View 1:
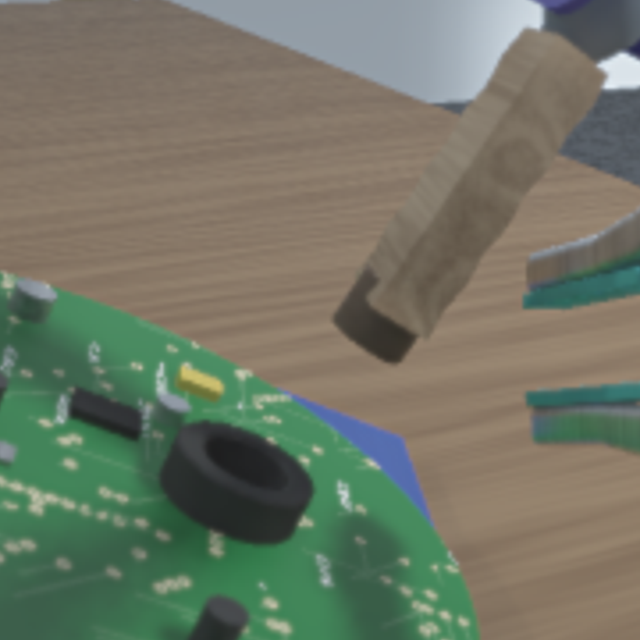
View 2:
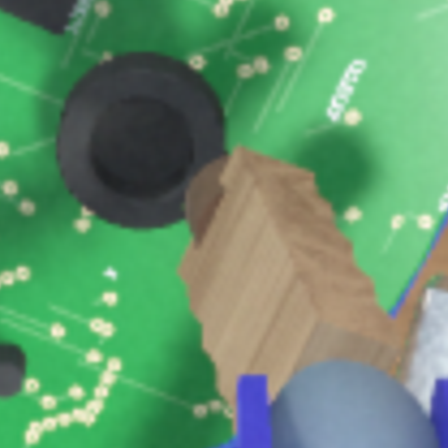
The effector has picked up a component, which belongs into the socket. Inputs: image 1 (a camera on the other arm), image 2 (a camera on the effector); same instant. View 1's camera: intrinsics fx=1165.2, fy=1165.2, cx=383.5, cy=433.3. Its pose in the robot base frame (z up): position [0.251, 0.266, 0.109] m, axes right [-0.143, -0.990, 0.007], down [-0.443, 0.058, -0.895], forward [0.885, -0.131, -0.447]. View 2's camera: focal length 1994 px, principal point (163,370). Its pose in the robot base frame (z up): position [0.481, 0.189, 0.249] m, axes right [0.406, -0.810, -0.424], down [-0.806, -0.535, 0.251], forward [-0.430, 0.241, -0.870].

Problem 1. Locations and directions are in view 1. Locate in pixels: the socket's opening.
(248,460)
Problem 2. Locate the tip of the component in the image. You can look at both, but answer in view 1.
(365,341)
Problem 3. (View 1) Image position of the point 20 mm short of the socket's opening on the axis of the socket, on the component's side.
(308,338)
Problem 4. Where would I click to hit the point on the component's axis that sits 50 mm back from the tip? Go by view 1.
(576,34)
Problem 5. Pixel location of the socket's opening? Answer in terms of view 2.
(141,152)
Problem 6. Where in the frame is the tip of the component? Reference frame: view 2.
(234,201)
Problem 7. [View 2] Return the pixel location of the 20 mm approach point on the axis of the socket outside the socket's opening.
(136,217)
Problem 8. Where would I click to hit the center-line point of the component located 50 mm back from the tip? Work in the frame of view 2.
(330,415)
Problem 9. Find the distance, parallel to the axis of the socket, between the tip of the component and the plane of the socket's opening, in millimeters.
20.6 mm
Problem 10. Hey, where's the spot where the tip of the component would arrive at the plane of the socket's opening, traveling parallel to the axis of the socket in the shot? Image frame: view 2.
(232,135)
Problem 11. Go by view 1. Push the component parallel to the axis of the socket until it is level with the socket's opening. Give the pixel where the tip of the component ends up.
(303,460)
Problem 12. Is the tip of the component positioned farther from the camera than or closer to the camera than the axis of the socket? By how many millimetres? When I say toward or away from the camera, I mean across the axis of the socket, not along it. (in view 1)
Farther, 8.8 mm
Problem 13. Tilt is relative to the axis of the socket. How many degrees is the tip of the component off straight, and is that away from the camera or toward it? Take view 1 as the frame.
6°, toward the camera
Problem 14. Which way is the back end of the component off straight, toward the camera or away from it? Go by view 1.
Away from the camera, by 6°.
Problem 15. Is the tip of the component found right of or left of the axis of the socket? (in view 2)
Right
